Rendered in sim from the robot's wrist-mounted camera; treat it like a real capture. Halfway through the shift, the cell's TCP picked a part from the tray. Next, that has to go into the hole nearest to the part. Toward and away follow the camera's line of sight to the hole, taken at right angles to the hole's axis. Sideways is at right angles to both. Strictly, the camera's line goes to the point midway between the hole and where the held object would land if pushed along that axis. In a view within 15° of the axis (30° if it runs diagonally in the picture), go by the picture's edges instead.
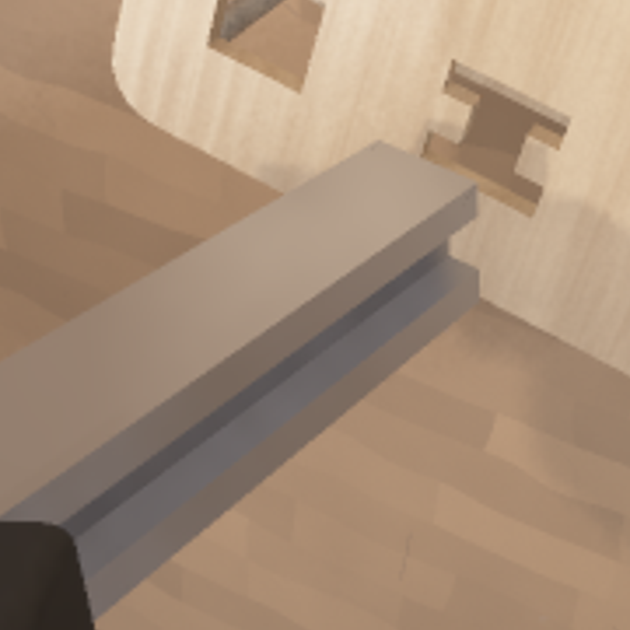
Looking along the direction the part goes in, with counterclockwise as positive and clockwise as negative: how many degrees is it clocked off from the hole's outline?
19°

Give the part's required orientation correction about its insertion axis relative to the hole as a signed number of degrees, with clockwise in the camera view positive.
19°

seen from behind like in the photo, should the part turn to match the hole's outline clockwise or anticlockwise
clockwise

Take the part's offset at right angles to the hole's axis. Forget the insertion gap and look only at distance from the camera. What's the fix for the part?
Move it toward the camera.

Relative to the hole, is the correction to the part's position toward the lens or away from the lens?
Toward the lens

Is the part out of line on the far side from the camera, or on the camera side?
On the far side from the camera, 5.4 mm.

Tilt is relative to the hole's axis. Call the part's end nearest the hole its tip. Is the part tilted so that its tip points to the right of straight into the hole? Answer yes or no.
yes

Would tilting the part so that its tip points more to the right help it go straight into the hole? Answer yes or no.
no
